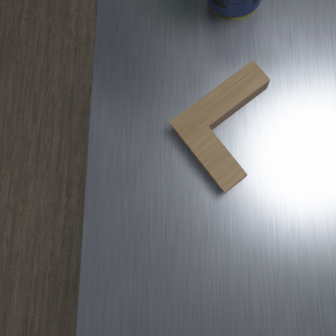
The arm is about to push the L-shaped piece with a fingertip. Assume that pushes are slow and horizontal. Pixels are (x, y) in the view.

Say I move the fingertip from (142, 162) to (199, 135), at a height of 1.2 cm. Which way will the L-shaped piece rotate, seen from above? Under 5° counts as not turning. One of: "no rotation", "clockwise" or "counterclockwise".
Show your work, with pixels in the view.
In the view, it goes mostly right.
The center of mass is at (219, 124).
The push's line passes through the center of mass.
Pushing right, through the center of mass, slides it with almost no turn.
Answer: no rotation
